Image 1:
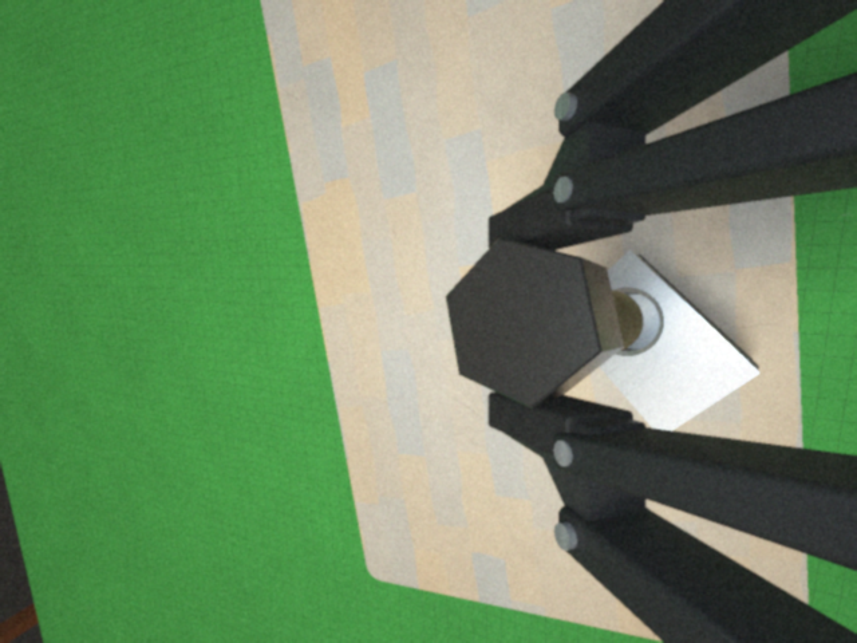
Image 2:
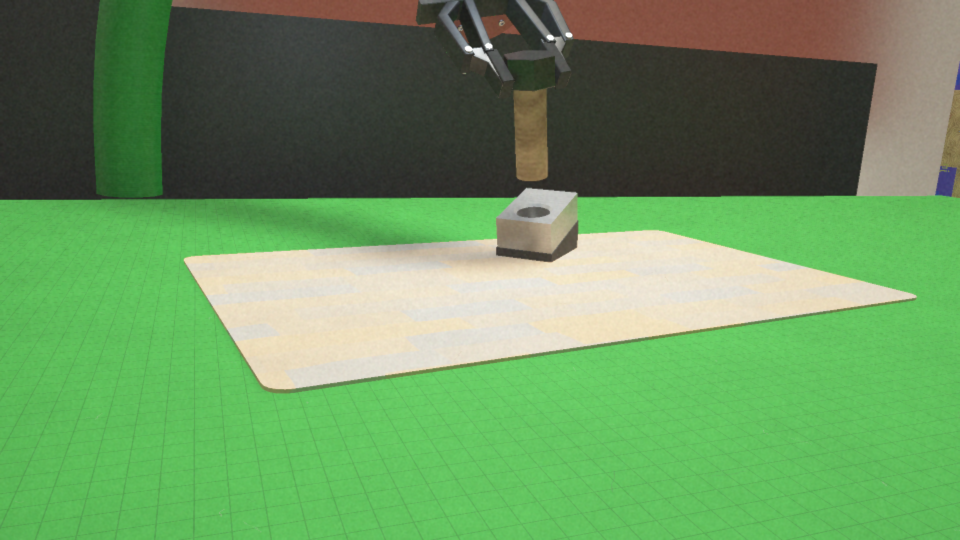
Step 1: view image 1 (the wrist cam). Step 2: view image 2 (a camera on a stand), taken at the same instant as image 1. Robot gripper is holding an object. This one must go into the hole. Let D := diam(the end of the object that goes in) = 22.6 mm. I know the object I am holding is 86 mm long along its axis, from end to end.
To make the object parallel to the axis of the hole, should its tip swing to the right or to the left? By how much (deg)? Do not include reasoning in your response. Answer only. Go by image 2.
0°
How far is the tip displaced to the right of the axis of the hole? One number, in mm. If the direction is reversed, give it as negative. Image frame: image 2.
0
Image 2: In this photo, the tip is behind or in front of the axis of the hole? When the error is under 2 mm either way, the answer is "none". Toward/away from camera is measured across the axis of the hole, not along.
none
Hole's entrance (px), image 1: [625, 321]
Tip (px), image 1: [610, 321]
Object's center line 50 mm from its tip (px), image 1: [567, 321]
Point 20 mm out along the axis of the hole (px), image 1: [614, 321]
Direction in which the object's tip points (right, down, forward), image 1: [0.57, 0.00, 0.82]
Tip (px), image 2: [532, 175]
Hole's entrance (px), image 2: [533, 210]
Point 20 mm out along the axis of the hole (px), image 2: [532, 185]
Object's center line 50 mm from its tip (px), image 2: [530, 107]
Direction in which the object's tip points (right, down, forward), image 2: [0.06, 0.90, 0.44]
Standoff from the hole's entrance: 27 mm
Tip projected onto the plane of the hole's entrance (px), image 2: [533, 210]
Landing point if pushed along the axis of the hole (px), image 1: [625, 321]
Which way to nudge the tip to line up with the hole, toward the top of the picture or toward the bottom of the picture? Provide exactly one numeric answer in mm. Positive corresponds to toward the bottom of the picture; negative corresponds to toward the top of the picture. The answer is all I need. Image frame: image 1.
0
